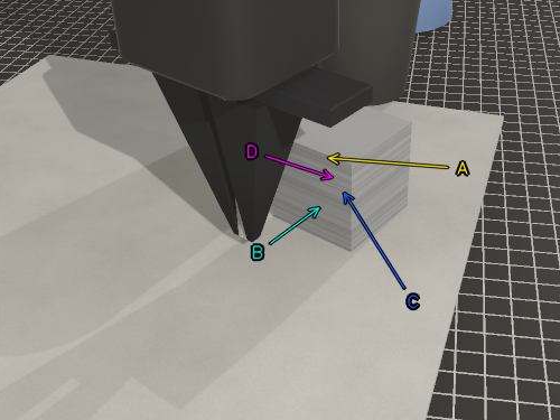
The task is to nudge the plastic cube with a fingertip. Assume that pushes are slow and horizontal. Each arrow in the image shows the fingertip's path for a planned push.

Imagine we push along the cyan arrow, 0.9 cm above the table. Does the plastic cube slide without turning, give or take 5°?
Yes.
